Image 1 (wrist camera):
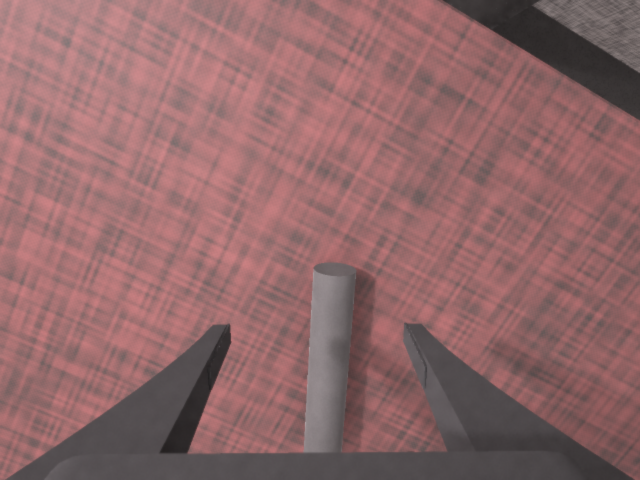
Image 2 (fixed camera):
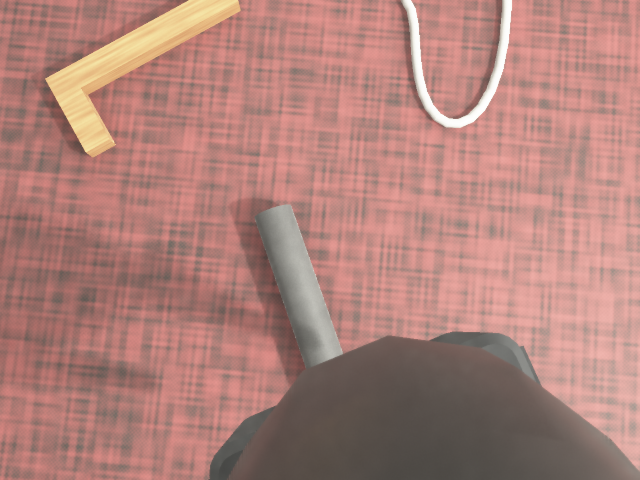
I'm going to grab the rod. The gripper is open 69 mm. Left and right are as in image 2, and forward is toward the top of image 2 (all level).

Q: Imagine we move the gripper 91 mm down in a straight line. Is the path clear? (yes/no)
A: no
